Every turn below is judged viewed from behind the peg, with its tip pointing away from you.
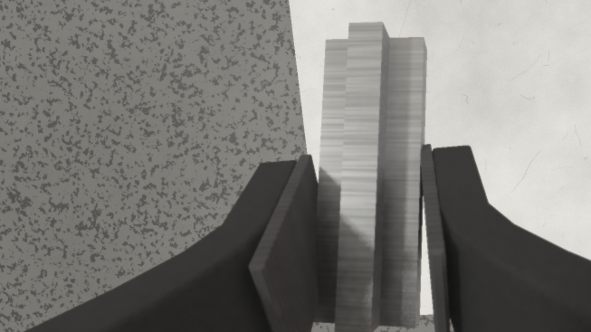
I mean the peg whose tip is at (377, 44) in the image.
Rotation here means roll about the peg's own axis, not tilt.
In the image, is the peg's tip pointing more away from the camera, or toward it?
Away

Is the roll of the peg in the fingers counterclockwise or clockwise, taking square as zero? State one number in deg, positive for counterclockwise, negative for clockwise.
5.9

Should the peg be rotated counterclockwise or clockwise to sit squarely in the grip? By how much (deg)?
5.9 deg clockwise
